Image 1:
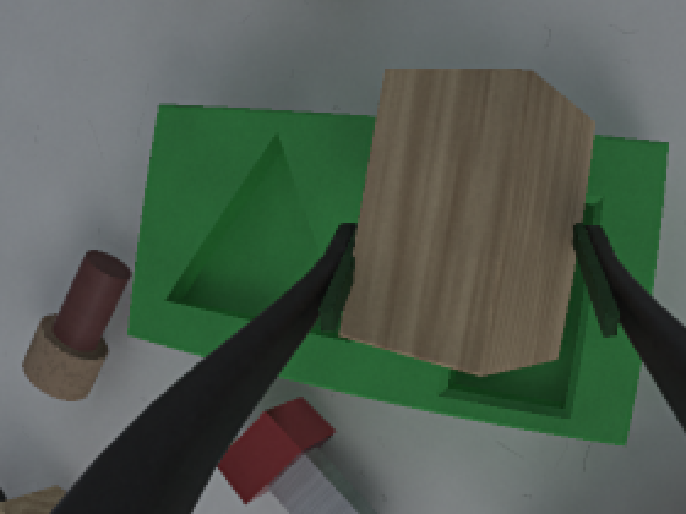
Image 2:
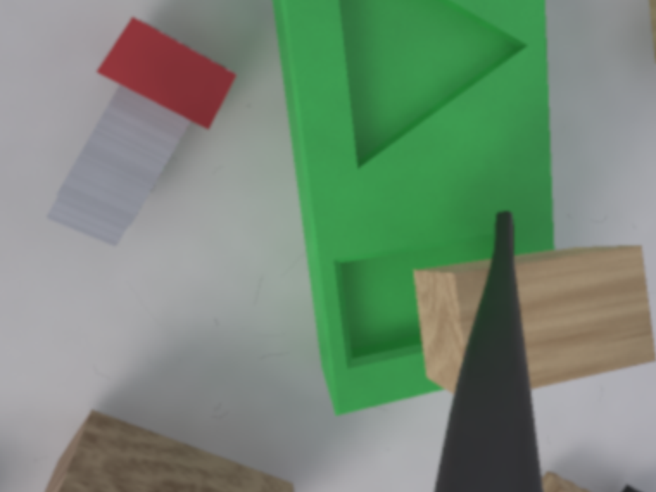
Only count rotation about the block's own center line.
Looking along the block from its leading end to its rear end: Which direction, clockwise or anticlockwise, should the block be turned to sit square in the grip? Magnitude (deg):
10° clockwise
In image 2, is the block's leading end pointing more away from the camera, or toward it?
away
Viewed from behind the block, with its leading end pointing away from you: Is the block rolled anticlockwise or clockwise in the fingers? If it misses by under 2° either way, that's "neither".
clockwise
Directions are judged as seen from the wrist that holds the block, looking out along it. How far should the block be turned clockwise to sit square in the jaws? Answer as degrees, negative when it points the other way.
-10
